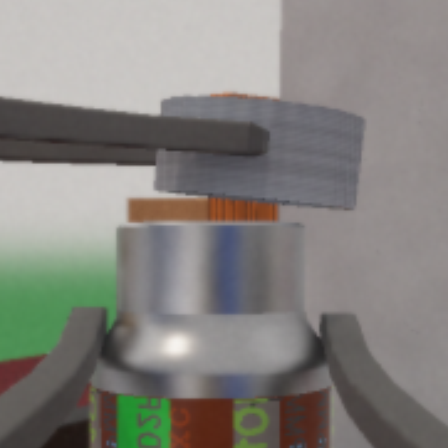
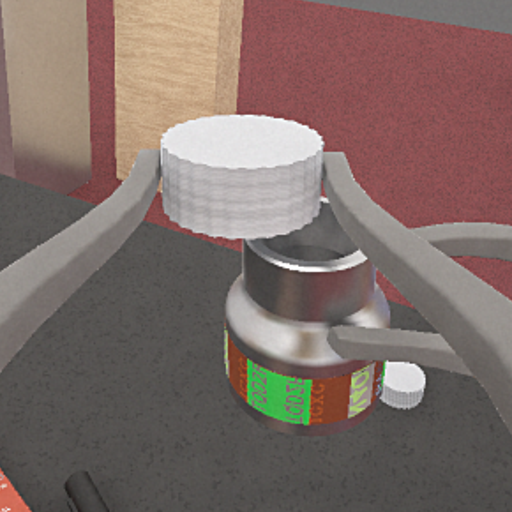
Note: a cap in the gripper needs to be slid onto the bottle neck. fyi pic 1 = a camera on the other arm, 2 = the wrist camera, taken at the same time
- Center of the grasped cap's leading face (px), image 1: (253, 200)
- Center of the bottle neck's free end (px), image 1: (211, 224)
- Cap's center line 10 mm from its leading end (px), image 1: (259, 144)
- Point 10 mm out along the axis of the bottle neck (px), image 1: (211, 164)
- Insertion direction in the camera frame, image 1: [0.00, 1.00, 0.06]
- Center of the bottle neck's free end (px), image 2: (310, 228)
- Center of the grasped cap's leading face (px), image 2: (241, 202)
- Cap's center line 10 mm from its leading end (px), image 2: (241, 163)
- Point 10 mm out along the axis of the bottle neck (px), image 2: (312, 191)
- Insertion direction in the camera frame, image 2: [0.01, 0.90, 0.43]
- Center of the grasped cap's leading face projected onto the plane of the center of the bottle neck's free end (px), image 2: (241, 220)
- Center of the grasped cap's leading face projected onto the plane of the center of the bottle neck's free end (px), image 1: (253, 227)
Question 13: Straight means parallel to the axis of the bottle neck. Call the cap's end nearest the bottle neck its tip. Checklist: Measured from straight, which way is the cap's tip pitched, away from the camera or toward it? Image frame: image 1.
The tip is pitched 2.4° away from the camera.
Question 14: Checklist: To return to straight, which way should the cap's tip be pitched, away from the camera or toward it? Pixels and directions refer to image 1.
The tip should be pitched 2.4° toward the camera.
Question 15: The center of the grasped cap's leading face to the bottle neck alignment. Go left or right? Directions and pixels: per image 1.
Left
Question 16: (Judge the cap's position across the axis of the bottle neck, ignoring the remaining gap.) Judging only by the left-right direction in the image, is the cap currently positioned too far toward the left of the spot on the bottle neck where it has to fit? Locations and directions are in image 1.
No
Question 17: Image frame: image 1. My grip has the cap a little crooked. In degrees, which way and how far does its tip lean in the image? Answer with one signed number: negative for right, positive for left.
5.8°
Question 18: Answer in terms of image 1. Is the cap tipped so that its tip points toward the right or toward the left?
Its tip points toward the left.
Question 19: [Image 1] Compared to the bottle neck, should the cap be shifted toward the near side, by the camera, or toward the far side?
Toward the near side, 15 mm.
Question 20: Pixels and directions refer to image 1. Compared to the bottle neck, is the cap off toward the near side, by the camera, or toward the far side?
Toward the far side, 15 mm.
